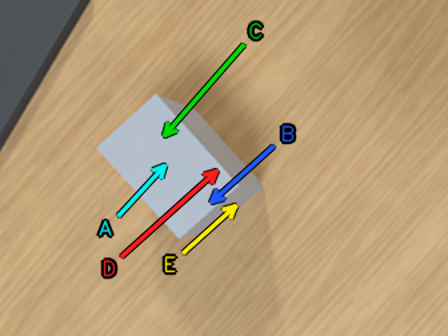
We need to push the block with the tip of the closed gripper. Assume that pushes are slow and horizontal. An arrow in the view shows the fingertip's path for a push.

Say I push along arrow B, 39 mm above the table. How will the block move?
It slides, and turns clockwise by about 35° (seen from above).
